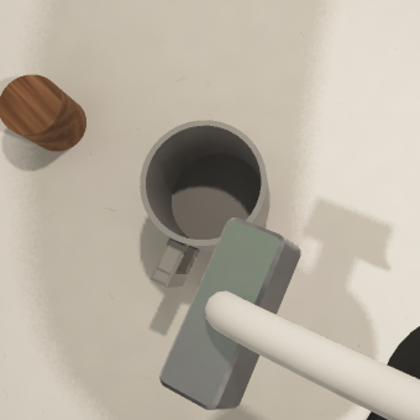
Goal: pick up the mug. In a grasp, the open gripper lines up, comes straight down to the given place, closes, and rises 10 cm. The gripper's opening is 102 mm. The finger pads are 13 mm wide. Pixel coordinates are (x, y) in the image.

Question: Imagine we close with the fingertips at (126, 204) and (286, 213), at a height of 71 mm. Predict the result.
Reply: It's held firmly, and lifts cleanly.
